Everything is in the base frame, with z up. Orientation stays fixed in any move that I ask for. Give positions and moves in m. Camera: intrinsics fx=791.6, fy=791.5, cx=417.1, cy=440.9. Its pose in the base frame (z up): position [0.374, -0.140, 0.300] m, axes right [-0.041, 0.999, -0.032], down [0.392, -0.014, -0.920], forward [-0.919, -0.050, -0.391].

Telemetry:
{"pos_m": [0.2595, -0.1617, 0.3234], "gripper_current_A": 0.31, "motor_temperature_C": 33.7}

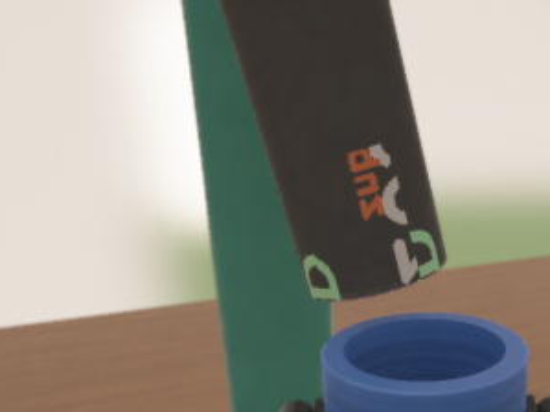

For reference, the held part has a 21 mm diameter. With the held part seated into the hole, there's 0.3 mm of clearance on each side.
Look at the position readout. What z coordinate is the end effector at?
0.3234
